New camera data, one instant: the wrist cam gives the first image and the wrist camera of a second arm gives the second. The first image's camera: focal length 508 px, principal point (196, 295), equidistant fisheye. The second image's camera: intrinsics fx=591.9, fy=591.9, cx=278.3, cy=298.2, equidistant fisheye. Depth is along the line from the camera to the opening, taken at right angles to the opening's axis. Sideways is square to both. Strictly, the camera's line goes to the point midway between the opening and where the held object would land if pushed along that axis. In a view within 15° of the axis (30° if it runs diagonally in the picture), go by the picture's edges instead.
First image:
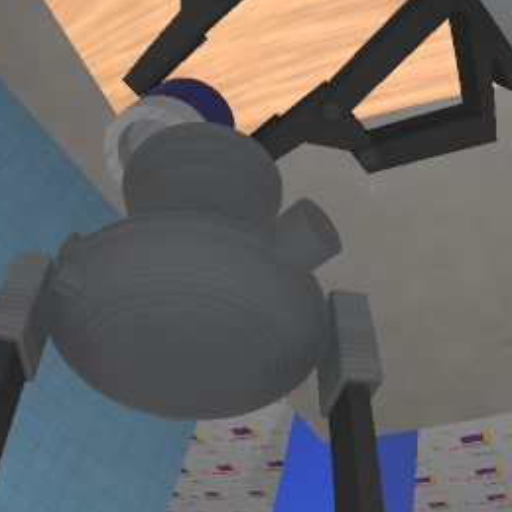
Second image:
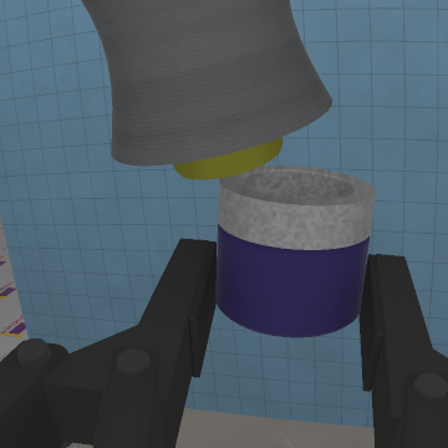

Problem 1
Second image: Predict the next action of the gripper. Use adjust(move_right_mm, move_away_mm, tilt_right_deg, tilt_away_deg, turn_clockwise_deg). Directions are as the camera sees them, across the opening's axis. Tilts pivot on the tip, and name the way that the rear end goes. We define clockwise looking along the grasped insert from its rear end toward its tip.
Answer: adjust(11.6, 10.2, 15, 8, 0)

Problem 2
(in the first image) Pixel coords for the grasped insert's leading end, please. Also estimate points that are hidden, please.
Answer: (203, 178)

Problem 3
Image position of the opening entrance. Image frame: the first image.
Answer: (153, 158)

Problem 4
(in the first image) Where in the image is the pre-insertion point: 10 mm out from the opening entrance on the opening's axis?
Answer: (134, 176)

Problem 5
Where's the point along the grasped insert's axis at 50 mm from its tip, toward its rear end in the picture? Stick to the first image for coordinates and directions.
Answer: (181, 356)

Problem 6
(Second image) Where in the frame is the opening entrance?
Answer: (297, 183)

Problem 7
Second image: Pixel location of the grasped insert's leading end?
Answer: (229, 157)

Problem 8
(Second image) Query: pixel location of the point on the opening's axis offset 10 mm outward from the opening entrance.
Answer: (301, 127)

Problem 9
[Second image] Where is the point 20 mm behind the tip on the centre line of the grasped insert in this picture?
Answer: (199, 35)

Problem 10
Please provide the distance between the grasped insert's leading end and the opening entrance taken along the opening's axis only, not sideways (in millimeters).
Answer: 6.1 mm

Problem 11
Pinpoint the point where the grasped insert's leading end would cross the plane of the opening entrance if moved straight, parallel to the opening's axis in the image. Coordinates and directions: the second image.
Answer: (227, 194)

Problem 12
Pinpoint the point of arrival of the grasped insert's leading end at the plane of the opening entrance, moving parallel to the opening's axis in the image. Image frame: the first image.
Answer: (212, 166)
